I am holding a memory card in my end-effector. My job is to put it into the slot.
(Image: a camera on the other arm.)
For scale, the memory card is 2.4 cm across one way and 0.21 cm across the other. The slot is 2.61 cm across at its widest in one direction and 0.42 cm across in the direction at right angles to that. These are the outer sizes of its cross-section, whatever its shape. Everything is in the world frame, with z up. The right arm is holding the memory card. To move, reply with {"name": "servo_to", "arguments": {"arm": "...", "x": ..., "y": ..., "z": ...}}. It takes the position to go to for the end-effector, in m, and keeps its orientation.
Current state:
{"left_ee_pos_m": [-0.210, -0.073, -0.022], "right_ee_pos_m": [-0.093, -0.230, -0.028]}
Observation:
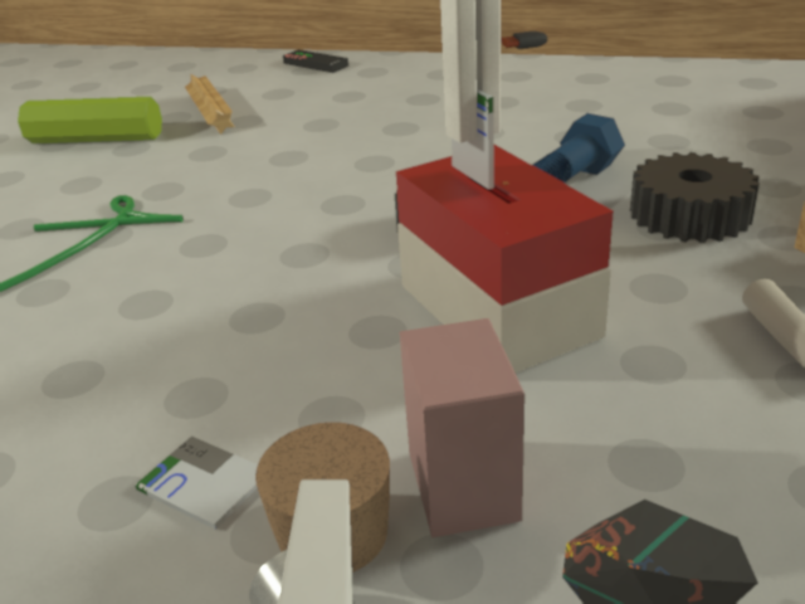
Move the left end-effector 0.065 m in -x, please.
{"name": "servo_to", "arguments": {"arm": "left", "x": -0.275, "y": -0.073, "z": -0.022}}
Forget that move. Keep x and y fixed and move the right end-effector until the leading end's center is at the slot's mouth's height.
{"name": "servo_to", "arguments": {"arm": "right", "x": -0.093, "y": -0.230, "z": -0.030}}
